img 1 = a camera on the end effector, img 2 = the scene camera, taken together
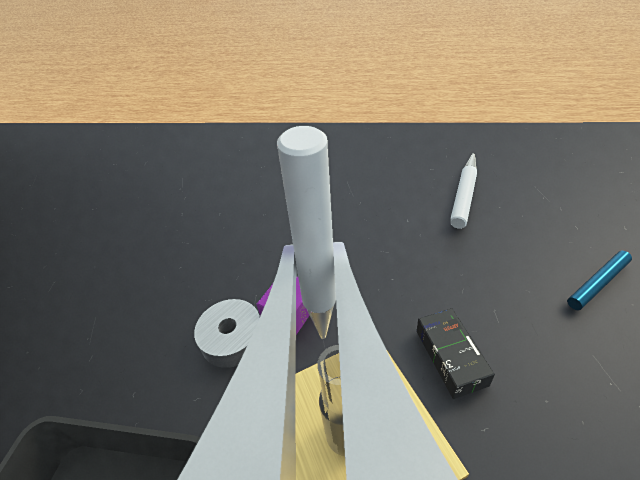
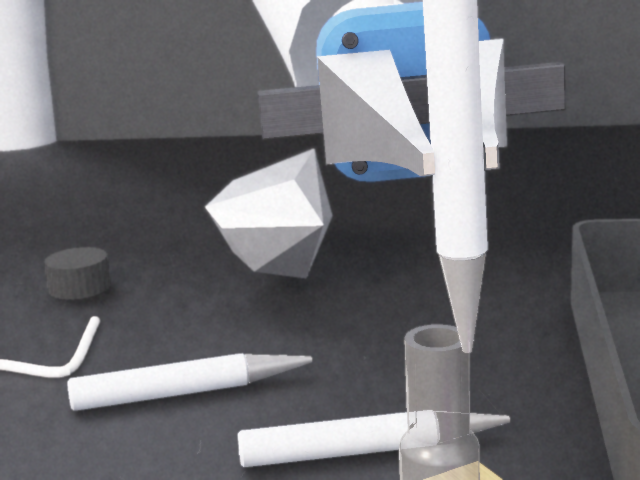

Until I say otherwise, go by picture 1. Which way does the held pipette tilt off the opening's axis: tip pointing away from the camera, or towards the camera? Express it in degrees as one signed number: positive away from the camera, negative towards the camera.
2
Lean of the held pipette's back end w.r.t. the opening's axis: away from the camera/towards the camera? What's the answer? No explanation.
towards
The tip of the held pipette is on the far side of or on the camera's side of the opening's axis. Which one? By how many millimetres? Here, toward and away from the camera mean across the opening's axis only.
far side, 12 mm
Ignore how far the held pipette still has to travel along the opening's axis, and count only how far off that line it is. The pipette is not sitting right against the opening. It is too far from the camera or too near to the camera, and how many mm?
Too far from the camera, by 12 mm.
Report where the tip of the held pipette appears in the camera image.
[323, 336]
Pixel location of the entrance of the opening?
[338, 364]
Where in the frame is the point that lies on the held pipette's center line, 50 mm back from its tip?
[314, 255]
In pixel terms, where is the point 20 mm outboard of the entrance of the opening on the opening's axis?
[335, 336]
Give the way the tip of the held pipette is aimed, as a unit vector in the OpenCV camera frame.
[0.05, 0.69, 0.72]
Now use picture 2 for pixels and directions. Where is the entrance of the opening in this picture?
[436, 337]
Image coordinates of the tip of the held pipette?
[467, 351]
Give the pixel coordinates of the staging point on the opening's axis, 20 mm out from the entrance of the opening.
[435, 265]
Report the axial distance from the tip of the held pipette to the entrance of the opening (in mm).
1 mm
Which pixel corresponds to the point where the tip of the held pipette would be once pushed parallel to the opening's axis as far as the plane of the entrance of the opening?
[467, 355]
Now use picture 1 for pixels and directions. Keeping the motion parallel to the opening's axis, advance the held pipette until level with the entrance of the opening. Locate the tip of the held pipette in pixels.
[323, 337]
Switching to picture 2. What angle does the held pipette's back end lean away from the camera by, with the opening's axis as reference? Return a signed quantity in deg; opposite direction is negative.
2
